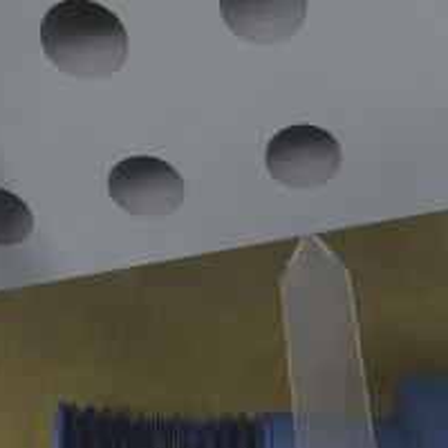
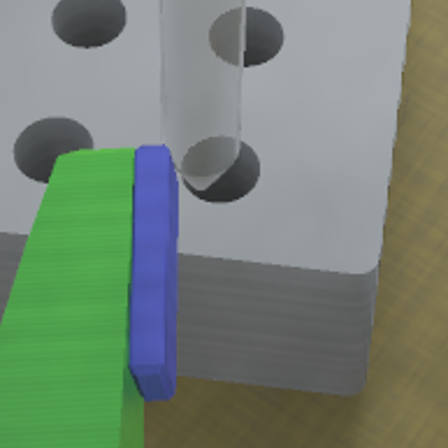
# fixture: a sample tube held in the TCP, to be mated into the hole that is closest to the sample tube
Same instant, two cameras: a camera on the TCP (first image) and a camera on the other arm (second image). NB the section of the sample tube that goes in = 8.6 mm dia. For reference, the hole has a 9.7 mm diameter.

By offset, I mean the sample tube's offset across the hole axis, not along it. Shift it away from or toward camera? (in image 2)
Away
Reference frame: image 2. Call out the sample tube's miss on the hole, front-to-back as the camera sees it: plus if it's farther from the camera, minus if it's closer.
-6.3 mm
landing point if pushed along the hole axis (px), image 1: (307, 201)
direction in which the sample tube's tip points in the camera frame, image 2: [-0.10, 0.56, 0.82]
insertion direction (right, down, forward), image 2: [-0.05, 0.55, 0.84]
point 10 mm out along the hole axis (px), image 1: (306, 212)
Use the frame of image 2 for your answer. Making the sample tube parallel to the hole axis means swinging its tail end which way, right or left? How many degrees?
left, 3°
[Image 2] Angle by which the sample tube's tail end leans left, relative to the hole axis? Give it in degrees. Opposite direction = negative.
-3
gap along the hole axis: 7.3 mm
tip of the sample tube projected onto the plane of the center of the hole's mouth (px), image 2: (203, 215)
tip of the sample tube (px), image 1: (310, 240)
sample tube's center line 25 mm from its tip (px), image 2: (201, 46)
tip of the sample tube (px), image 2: (200, 182)
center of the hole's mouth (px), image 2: (220, 169)
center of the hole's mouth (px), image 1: (303, 158)
